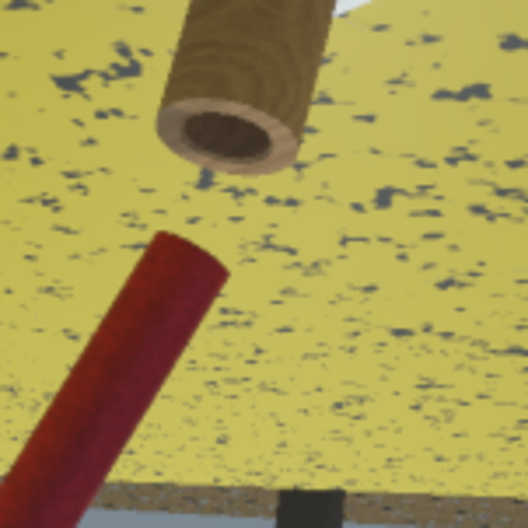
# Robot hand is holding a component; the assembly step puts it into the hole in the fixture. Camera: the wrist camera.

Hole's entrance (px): (225, 138)

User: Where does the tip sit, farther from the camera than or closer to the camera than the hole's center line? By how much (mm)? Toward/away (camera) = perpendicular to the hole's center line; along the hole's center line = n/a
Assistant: 3.7 mm farther

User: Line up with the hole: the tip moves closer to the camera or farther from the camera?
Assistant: Closer
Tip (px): (192, 254)
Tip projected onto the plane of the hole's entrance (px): (219, 156)
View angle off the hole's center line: 61°
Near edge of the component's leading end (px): (193, 242)

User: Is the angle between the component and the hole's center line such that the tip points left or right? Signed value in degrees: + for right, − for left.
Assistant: 16

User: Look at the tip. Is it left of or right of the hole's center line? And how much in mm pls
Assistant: 0.2 mm left
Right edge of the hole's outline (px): (269, 149)

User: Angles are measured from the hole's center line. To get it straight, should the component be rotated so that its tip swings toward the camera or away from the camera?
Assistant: Away from the camera

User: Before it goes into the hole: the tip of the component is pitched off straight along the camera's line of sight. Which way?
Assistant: Toward the lens
